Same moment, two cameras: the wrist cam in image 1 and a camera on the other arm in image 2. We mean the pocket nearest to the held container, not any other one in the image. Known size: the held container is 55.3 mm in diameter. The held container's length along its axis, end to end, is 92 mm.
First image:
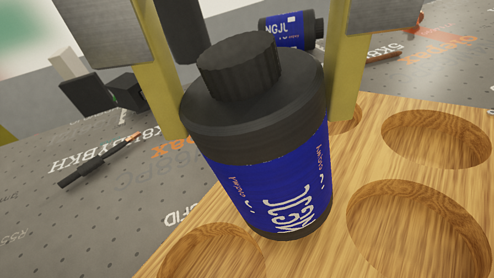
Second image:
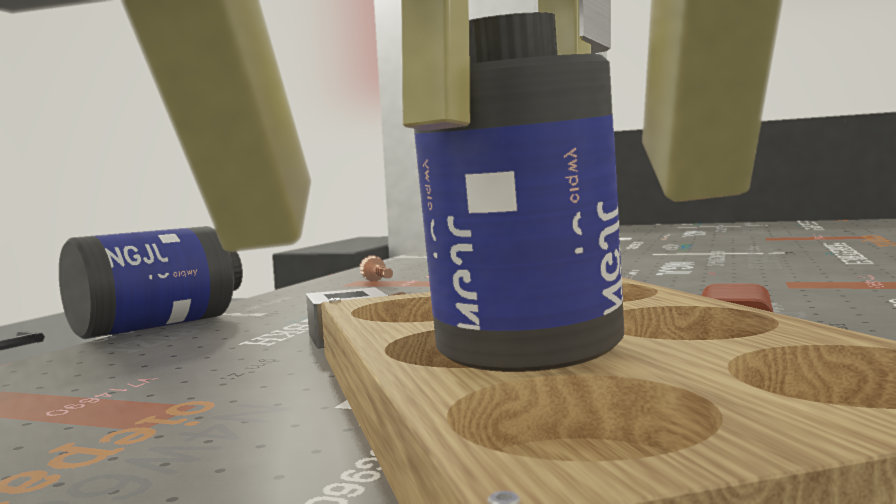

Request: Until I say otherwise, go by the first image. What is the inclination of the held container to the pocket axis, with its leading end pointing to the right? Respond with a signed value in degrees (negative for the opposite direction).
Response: 5
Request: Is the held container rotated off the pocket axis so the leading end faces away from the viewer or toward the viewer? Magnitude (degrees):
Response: away, 1°
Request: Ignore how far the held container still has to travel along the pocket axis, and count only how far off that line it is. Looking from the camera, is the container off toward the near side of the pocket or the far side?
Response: Near side
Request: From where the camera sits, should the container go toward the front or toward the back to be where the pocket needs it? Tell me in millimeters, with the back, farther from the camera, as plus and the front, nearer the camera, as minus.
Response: +19 mm
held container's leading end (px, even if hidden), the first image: (284, 195)
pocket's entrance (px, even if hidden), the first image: (280, 174)
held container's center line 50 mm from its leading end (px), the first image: (264, 137)
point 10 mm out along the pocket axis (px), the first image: (279, 164)
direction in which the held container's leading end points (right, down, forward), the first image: [0.29, 0.70, 0.65]
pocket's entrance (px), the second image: (478, 344)
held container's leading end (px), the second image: (529, 341)
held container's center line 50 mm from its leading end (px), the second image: (515, 173)
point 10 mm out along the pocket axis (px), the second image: (476, 312)
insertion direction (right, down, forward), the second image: [0.05, 0.99, 0.10]
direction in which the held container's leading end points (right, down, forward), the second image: [0.09, 0.98, 0.18]
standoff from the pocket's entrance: 3 mm
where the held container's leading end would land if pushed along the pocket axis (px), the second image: (529, 350)
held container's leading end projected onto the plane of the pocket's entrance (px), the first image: (284, 198)
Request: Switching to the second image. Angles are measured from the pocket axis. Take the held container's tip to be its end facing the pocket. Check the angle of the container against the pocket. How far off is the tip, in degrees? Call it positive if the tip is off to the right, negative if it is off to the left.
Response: +2°
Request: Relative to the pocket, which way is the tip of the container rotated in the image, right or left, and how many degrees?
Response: Right, 2 degrees
